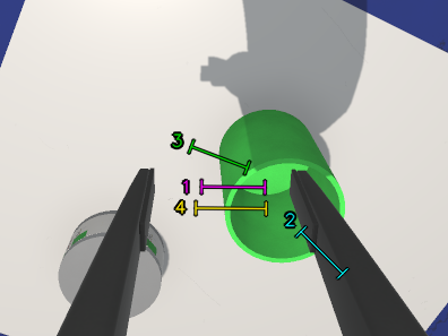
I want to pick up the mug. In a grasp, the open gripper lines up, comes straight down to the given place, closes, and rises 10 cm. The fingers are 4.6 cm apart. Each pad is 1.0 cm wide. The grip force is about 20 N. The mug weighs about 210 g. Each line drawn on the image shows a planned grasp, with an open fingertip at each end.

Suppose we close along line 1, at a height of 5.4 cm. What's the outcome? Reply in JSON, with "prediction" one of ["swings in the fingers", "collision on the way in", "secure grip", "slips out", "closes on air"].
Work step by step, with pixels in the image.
Open fingertips: (201, 186) and (264, 187)
Way in: clear.
The fingers overlap it by 2.9 cm from their tips.
Width at the pads: 0.2 cm
Once gripped, the pads press on it head-on.
Weight: about 210 g
Center of mass: (278, 180), 4.3 cm horizontally from the middle of where it's gripped
The pads can hold that.
Answer: {"prediction": "secure grip"}
